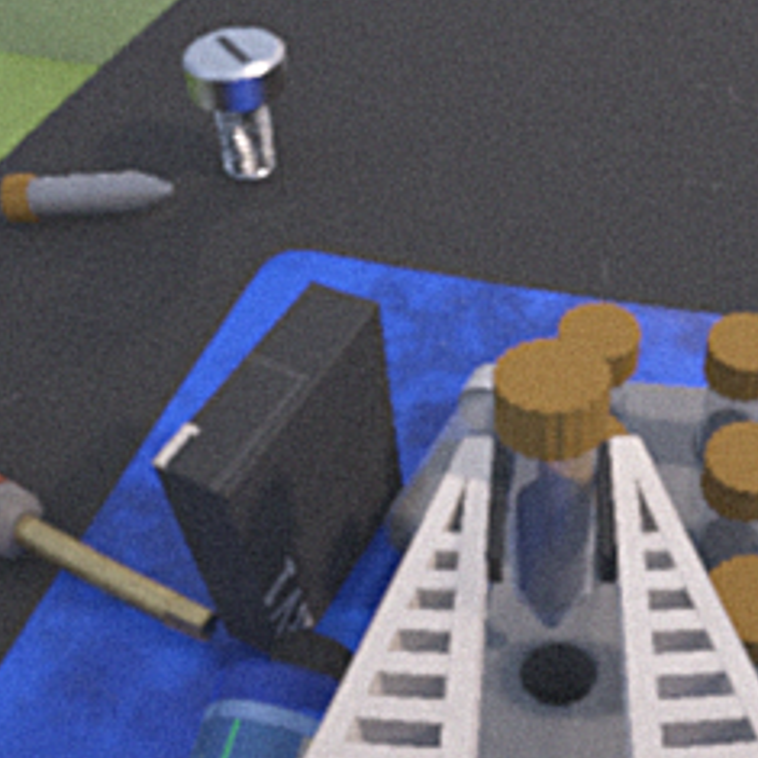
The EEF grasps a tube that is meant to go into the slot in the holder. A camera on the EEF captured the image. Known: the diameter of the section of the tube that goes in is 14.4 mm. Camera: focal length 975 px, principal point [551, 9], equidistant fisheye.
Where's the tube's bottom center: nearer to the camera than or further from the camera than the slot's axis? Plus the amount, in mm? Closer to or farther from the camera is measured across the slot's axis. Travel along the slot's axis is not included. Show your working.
Bottom at [551, 622], slot at [558, 672]
Gap along the axis ≈ 10.4 mm
Pushed straight in, it lands at [550, 645]
Its miss has a component of 26.0 px further from the camera
Scale that way ≈ 4.26 px/mm
Offset = 26.0 / 4.26 = 6.1 mm
=> 6.1 mm further

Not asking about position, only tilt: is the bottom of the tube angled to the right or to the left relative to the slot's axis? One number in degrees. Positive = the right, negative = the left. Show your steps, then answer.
Bottom at [551, 622]
50 mm back along its center line: [551, 443]
If it were straight, that would be at [557, 471]
The difference has a component of 7.9 px to the left
At about 6.42 px/mm, that's 7.9 / 6.42 = 1.2 mm
Its tail end leans asin(1.2 / 50) = 1° that way, so its bottom points to the right
=> 1

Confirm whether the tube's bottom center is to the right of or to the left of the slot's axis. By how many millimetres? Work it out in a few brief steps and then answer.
Bottom at [551, 622], slot at [558, 672]
Gap along the axis ≈ 10.4 mm
Pushed straight in, it lands at [550, 645]
Its miss has a component of 9.2 px to the left
Scale that way ≈ 5.12 px/mm
Offset = 9.2 / 5.12 = 1.8 mm
=> 1.8 mm left

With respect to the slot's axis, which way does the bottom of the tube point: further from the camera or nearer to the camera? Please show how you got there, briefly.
Bottom at [551, 622]
50 mm back along its center line: [551, 443]
If it were straight, that would be at [557, 471]
The difference has a component of 29.1 px further from the camera
At about 4.87 px/mm, that's 29.1 / 4.87 = 6.0 mm
Its tail end leans asin(6.0 / 50) = 7° that way, so its bottom points nearer to the camera
=> Nearer
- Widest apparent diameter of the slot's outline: 77 px
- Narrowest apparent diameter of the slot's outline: 64 px
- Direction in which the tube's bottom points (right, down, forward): [0.00, 0.95, 0.32]
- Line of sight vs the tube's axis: 35°
